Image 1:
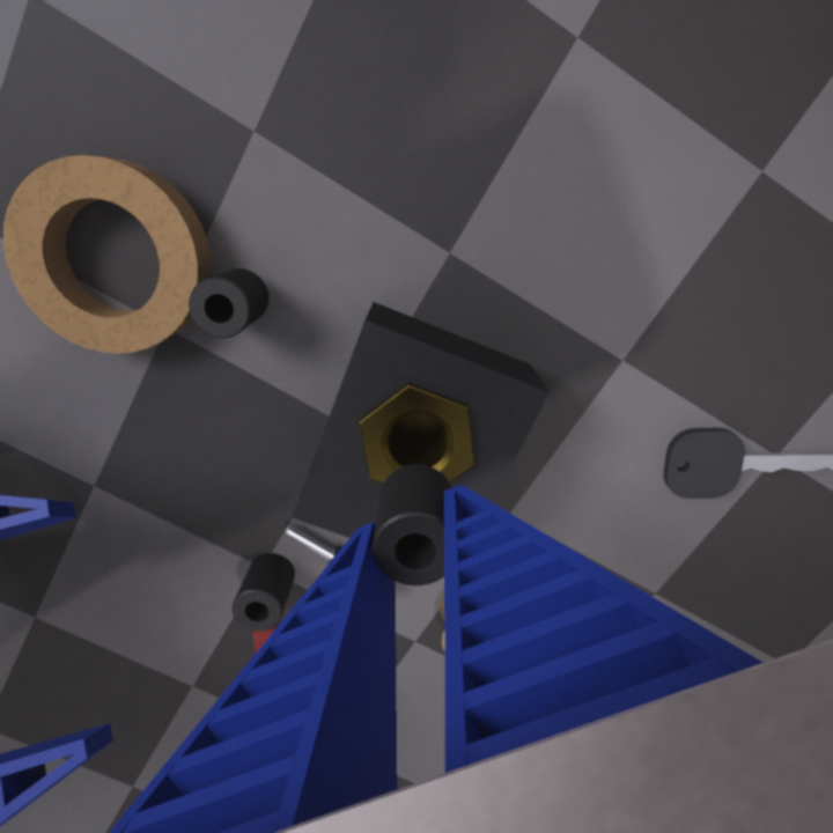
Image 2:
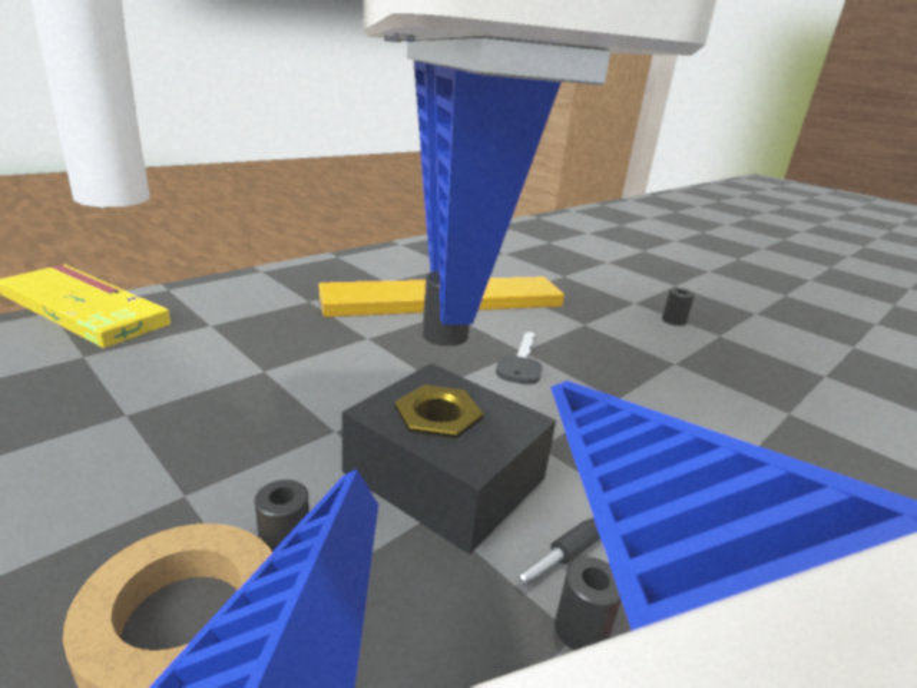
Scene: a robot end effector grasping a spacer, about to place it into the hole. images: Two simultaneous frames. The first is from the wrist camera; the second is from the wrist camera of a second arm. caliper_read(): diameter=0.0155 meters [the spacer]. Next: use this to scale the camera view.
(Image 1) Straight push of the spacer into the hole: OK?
Yes. It's lined up and straight, so slide it straight in.

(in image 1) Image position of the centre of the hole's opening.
(417,444)

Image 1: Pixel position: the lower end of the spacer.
(416,497)

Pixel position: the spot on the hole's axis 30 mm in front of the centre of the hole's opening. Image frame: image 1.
(416,500)

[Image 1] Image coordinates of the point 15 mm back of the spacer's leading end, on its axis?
(415,535)

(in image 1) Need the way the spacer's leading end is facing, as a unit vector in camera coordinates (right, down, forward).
[0.01, -0.35, 0.94]

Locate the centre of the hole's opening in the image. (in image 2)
(439,407)

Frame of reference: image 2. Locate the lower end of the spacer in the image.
(445,335)

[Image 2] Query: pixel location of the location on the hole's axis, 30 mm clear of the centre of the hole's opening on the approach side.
(445,331)

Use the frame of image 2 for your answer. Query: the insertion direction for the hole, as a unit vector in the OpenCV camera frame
[-0.08, 0.89, 0.46]

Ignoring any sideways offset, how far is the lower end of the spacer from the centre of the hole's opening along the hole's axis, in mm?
28.7 mm

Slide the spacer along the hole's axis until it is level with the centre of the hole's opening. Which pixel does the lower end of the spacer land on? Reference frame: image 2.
(439,407)

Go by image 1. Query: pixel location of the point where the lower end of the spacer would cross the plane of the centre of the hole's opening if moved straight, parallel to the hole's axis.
(417,444)
